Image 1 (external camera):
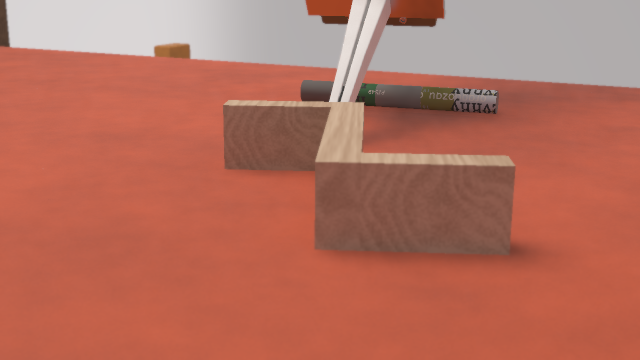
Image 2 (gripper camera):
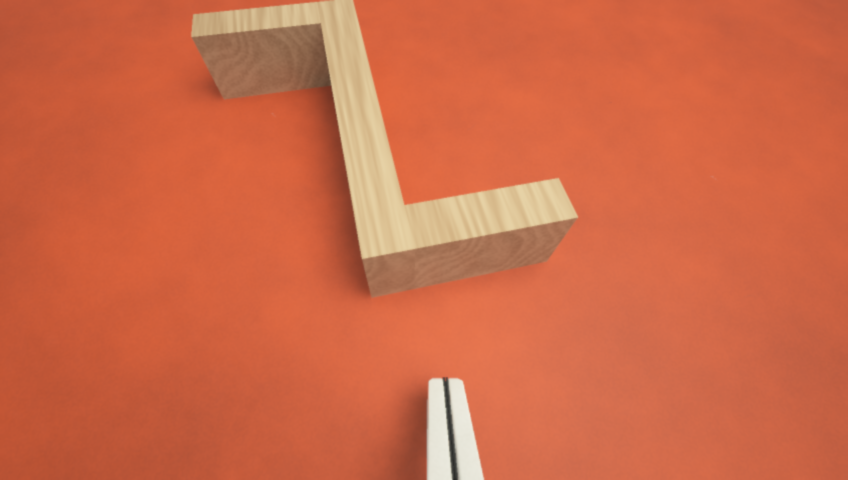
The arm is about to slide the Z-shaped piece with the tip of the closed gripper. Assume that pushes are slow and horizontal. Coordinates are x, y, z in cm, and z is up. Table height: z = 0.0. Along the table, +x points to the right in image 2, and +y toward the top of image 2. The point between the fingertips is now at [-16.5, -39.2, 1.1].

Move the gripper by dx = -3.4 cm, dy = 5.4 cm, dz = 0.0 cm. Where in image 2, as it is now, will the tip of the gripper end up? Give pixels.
[347, 227]

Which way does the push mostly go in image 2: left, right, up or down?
up

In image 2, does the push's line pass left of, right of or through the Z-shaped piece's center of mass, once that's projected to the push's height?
Left of it

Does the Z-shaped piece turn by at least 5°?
Yes

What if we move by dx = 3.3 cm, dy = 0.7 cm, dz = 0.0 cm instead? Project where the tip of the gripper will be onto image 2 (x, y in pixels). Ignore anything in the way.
[552, 363]

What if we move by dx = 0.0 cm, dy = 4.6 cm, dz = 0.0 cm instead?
[441, 249]
